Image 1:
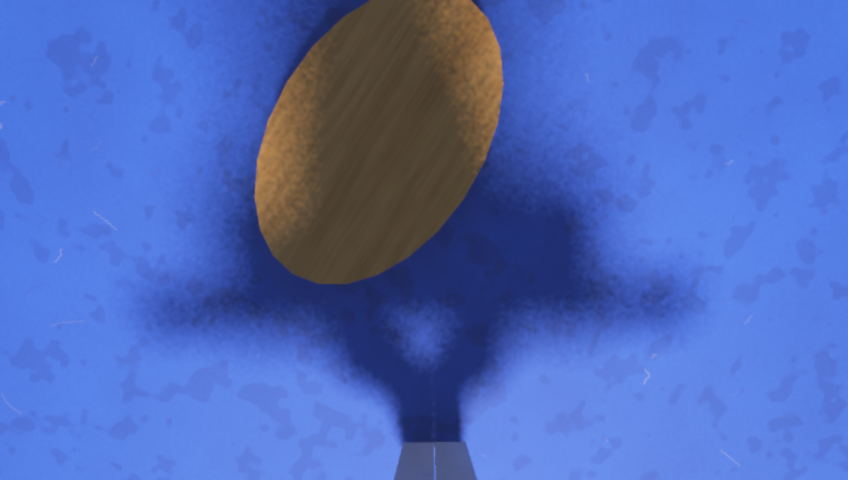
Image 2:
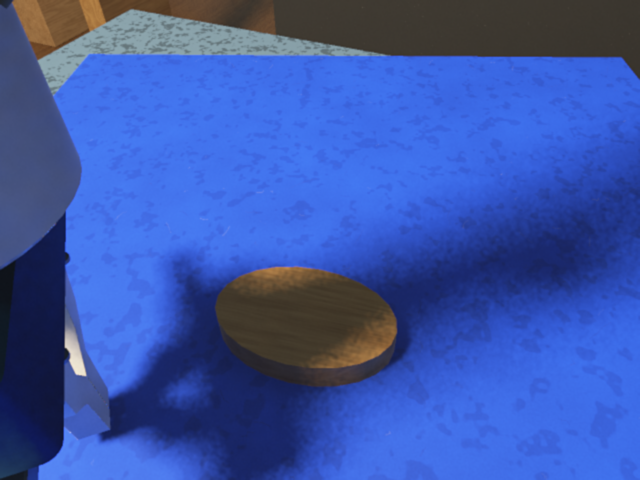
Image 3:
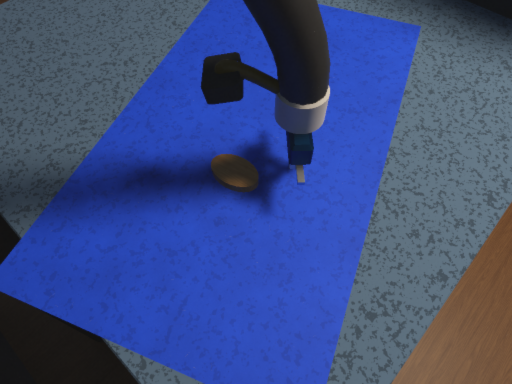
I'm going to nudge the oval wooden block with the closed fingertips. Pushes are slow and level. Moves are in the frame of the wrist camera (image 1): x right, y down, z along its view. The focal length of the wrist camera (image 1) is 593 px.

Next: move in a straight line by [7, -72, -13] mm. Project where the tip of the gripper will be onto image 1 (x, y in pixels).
[465, 161]

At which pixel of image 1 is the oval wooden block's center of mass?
[379, 141]

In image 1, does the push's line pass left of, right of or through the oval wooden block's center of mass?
Right of it

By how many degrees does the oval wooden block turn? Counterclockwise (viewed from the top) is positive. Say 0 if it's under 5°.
18
